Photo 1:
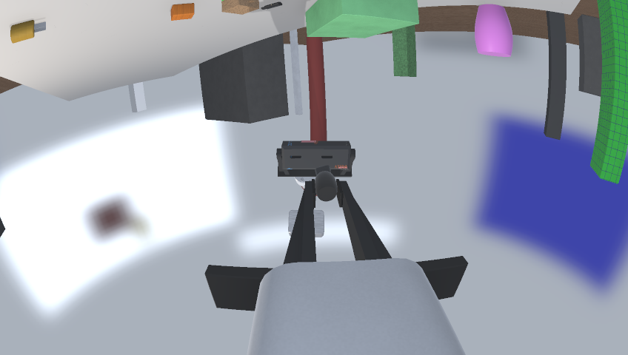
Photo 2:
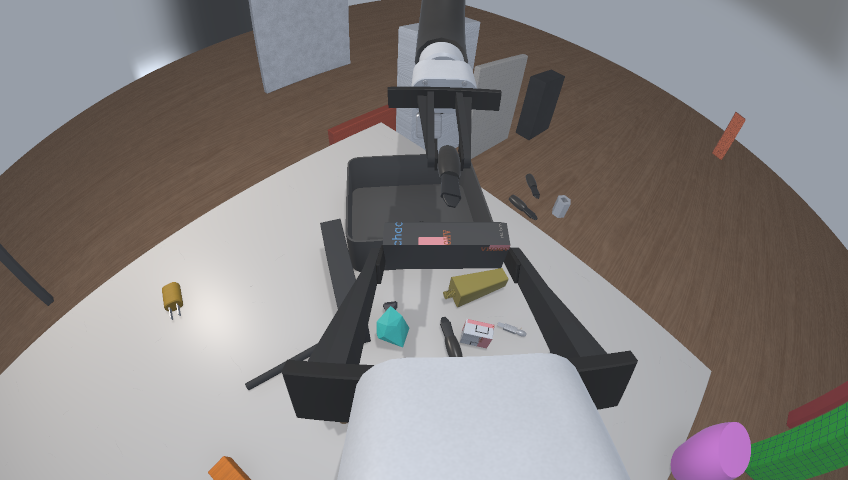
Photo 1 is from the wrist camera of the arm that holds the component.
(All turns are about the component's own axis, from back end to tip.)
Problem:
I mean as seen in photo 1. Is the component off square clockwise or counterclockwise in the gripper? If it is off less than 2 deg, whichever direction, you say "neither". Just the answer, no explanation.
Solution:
Counterclockwise
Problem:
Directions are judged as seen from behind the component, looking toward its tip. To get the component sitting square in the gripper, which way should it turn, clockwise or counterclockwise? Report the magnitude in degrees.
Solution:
16 deg clockwise
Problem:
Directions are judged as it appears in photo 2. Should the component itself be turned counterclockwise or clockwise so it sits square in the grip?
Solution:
Counterclockwise
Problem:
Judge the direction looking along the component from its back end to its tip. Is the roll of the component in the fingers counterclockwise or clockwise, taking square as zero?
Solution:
Counterclockwise
